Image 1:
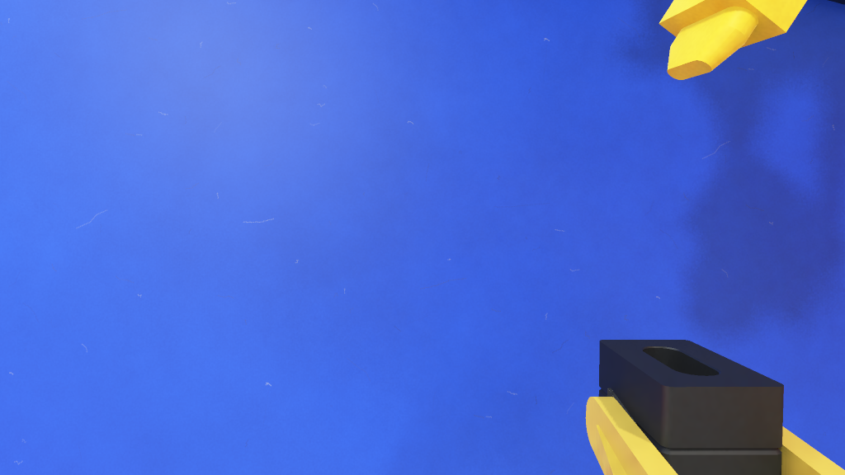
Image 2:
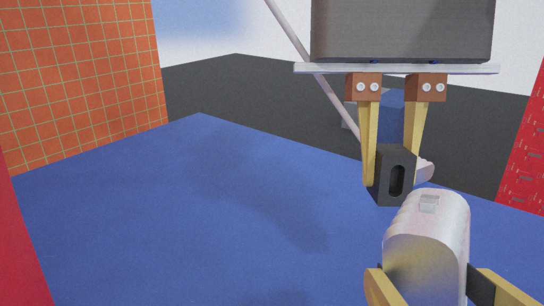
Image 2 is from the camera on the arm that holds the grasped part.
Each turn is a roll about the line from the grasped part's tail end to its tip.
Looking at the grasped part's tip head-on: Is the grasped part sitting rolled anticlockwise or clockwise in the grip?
Clockwise
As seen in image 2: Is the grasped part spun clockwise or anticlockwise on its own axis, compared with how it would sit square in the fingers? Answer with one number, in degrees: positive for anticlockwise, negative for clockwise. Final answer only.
7
